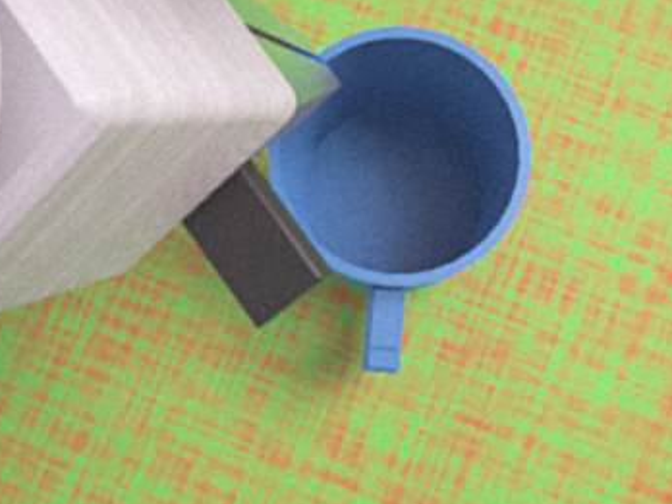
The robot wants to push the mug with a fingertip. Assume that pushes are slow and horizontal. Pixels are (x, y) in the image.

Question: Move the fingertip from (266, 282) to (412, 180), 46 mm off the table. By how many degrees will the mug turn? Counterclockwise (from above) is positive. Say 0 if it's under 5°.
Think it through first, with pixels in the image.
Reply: In the image, it goes mostly right.
The center of mass is at (393, 197). Projected to the push's height, it's at (394, 193).
The push's line passes through the center of mass.
Pushing right, through the center of mass, slides it with almost no turn.
Answer: 0
